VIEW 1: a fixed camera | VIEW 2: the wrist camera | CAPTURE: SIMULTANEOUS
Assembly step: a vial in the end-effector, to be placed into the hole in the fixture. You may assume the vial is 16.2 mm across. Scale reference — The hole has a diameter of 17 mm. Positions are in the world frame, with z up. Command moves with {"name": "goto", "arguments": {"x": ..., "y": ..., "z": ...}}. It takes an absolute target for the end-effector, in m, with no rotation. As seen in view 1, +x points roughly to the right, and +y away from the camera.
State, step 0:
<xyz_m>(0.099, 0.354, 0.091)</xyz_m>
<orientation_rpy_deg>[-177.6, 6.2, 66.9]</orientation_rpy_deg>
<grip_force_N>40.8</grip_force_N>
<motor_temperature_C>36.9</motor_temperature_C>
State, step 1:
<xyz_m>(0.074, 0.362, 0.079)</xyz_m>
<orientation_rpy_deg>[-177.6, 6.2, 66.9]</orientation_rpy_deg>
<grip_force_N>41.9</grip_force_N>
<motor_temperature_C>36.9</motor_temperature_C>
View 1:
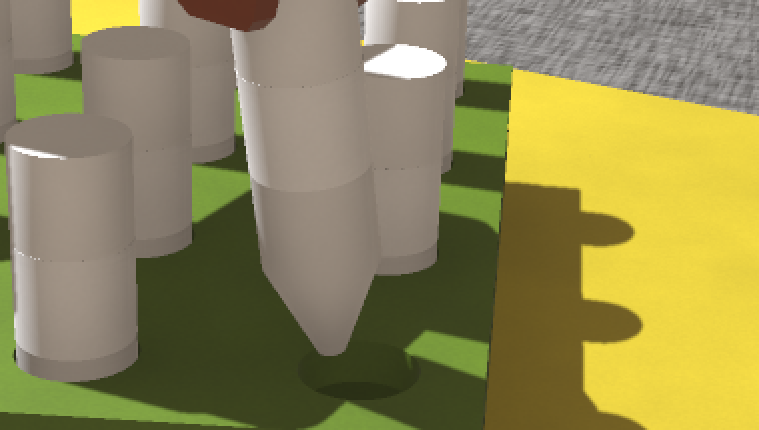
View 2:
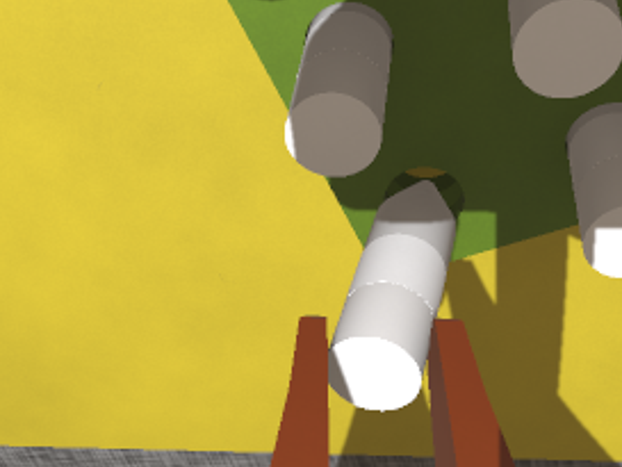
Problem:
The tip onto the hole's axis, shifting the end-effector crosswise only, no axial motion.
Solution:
{"name": "goto", "arguments": {"x": 0.078, "y": 0.360, "z": 0.079}}

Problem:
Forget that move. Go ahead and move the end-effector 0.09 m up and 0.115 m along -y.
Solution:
{"name": "goto", "arguments": {"x": 0.074, "y": 0.247, "z": 0.169}}
